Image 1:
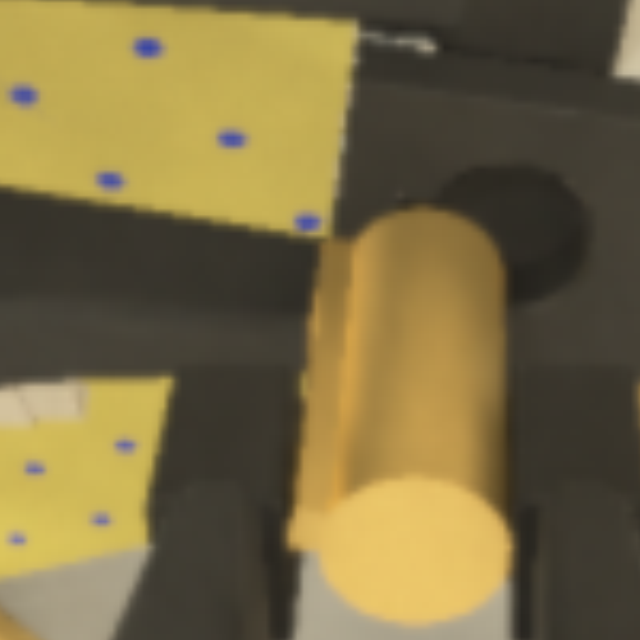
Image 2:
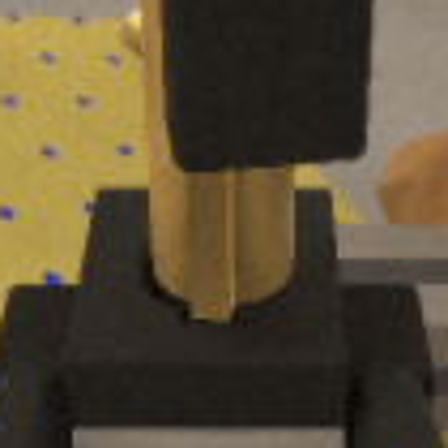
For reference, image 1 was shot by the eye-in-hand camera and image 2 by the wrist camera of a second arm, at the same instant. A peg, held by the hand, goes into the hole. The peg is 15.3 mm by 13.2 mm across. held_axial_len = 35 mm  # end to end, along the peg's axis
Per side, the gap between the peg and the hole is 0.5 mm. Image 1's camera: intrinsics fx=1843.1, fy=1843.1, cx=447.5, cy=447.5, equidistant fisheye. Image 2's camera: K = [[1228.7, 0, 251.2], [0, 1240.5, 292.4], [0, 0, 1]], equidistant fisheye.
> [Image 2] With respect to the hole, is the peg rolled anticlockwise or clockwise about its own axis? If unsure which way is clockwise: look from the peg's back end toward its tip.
clockwise
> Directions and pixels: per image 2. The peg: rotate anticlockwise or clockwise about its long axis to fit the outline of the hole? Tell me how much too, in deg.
6° anticlockwise
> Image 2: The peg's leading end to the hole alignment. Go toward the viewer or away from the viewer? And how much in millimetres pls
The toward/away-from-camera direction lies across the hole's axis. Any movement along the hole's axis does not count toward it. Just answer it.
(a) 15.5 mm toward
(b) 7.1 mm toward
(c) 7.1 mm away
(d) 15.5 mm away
c
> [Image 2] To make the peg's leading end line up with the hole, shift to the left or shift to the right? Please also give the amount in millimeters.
1.3 mm left
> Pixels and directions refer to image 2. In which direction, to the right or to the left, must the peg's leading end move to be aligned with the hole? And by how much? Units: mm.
1.3 mm left
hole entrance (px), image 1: [509, 240]
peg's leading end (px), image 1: [423, 276]
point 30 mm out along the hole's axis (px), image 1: [517, 455]
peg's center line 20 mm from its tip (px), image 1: [418, 420]
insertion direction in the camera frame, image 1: [0.01, -0.61, 0.79]
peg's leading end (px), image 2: [223, 263]
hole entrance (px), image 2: [209, 264]
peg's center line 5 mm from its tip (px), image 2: [222, 217]
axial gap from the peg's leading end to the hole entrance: 5.1 mm
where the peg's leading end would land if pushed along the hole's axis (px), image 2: [223, 306]
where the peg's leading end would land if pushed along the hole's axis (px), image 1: [424, 245]
